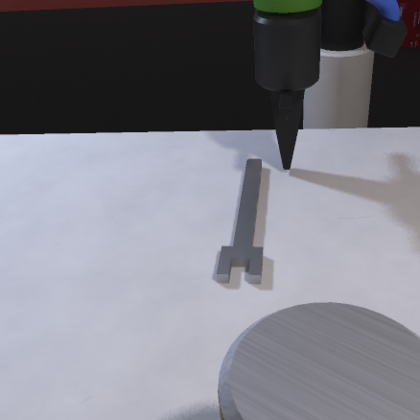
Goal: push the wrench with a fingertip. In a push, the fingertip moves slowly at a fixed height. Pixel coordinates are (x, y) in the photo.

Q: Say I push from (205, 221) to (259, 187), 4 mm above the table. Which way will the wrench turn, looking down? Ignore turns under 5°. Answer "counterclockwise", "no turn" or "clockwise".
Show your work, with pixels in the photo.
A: In the photo, it goes mostly right.
The center of mass is at (247, 217).
The push's line passes above the center of mass.
Pushing right, above the center of mass, turns it clockwise.
Answer: clockwise
